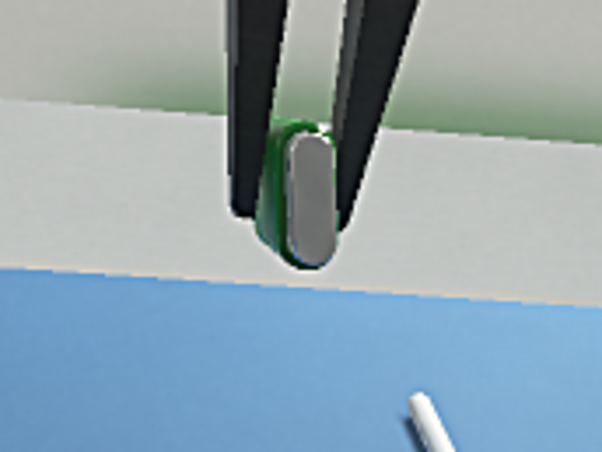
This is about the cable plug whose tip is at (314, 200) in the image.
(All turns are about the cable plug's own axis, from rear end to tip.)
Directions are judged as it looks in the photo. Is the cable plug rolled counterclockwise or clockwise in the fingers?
Counterclockwise
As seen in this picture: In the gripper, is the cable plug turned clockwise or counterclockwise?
Counterclockwise
